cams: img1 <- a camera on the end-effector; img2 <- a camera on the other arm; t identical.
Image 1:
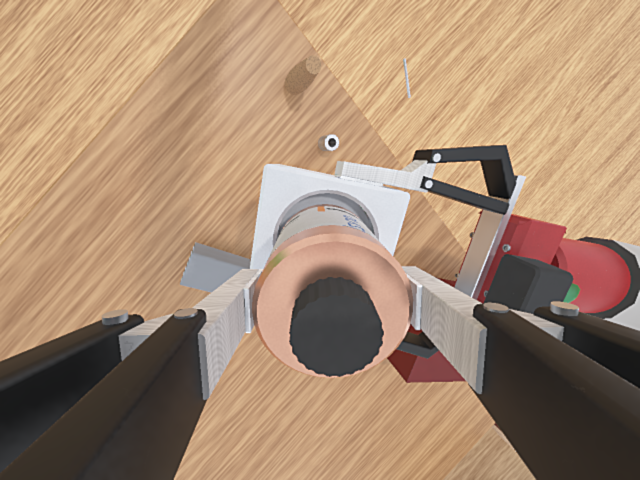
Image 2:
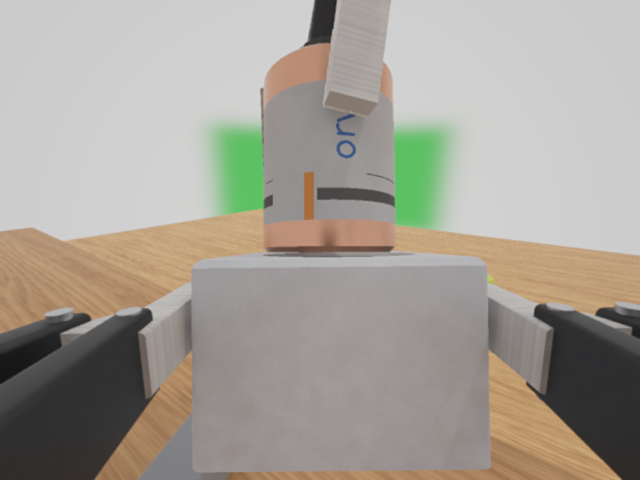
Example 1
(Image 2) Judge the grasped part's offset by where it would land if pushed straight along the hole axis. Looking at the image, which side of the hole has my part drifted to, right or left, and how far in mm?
Left, 3.6 mm

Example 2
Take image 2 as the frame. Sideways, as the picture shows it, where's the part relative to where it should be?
Too far left

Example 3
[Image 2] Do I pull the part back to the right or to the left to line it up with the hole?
right
